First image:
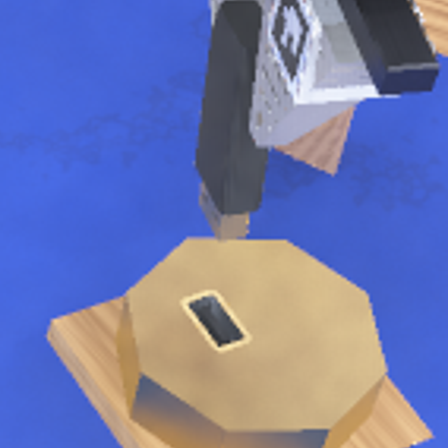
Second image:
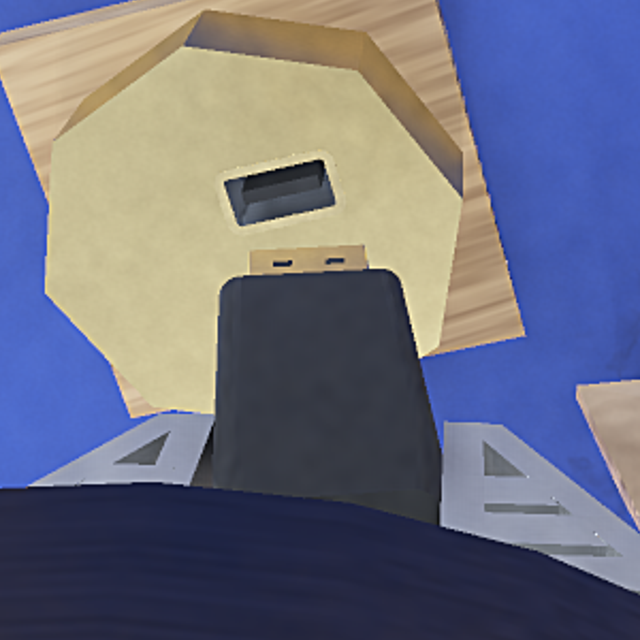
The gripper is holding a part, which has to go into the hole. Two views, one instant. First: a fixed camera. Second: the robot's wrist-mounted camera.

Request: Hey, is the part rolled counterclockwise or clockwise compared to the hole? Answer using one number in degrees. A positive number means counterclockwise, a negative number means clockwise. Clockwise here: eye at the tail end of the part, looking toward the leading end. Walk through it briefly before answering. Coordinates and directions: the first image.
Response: Across its leading end, its midline runs from x=207, y=222 to x=236, y=219
Matched to the hole, that would run from x=209, y=225 to x=234, y=216
So it's rolled about 15° clockwise
Answer: -15

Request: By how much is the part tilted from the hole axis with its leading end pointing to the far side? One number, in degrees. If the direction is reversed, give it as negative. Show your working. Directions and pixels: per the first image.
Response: Leading end at x=222, y=221
30 mm back along its center line: x=240, y=87
If it were straight, that would be at x=255, y=103
The difference has a component of 13.3 px to the far side
At about 3.8 px/mm, that's 13.3 / 3.8 = 3.5 mm
Its tail end leans asin(3.5 / 30) = 7° that way, so its leading end points to the near side
Answer: -7

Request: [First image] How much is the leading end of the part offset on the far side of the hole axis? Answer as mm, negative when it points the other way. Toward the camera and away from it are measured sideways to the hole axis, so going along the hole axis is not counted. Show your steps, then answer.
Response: The first image: leading end at x=222, y=221, hole at x=215, y=320
The second image: leading end at x=307, y=272, hole at x=280, y=193
Let g be the gap along the axis, d the offset away from the first image's camera, and s the offset to the right in the first image
s ≈ -4.1 mm
In the first image it looks 18.2 mm out along the axis: 0.69 g + 0.72 d = 18.2
In the second image it looks 5.1 mm across the axis (right is positive): 0.98 d - 0.21 s = 5.1
Solving: g = 21.9 mm, d = 4.3 mm
Answer: 4.3

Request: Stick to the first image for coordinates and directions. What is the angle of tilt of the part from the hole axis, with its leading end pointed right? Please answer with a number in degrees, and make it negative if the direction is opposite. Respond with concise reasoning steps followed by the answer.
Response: Leading end at x=222, y=221
30 mm back along its center line: x=240, y=87
If it were straight, that would be at x=255, y=103
The difference has a component of 18.4 px left
At about 5.57 px/mm, that's 18.4 / 5.57 = 3.3 mm
Its tail end leans asin(3.3 / 30) = 6° that way, so its leading end points right
Answer: 6

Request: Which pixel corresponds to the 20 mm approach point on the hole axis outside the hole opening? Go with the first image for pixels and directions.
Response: x=236, y=249

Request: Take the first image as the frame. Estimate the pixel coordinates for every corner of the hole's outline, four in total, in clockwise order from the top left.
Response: x=186, y=303, x=213, y=293, x=246, y=338, x=218, y=347

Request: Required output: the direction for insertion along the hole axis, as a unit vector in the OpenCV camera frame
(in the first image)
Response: [-0.14, 0.55, 0.82]

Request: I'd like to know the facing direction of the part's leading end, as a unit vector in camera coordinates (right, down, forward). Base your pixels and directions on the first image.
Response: [-0.06, 0.67, 0.74]

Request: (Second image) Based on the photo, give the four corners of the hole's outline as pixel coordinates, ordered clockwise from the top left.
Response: x=222, y=180, x=322, y=158, x=337, y=205, x=238, y=227

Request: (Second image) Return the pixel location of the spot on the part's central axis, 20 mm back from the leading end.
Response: x=317, y=372

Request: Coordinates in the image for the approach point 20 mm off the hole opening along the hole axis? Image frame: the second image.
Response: x=255, y=275

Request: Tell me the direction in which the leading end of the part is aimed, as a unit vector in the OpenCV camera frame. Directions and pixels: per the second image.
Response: [-0.13, -0.29, 0.95]

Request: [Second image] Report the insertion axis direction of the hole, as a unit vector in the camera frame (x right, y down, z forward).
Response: [0.03, -0.33, 0.94]

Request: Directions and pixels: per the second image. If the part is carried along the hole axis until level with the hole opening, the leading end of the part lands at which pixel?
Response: x=328, y=182

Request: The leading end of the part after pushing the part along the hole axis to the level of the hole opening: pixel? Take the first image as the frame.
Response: x=200, y=299

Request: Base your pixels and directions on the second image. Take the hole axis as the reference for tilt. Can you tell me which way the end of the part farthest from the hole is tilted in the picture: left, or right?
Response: Right
